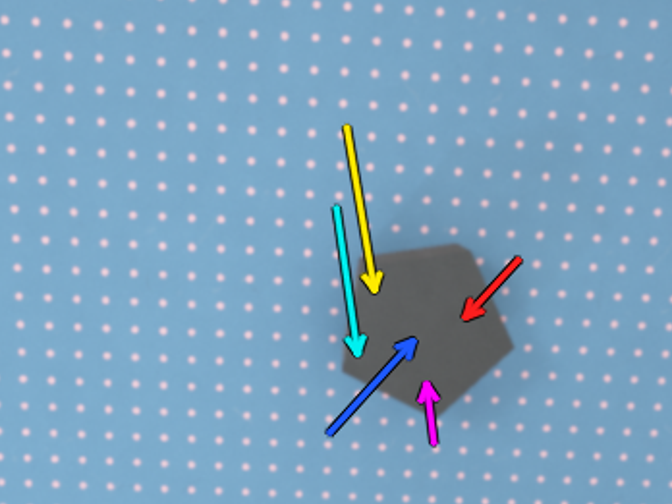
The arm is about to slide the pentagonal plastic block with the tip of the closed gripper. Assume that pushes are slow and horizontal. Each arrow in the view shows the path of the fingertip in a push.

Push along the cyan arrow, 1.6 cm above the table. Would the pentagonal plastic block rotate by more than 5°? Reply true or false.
true
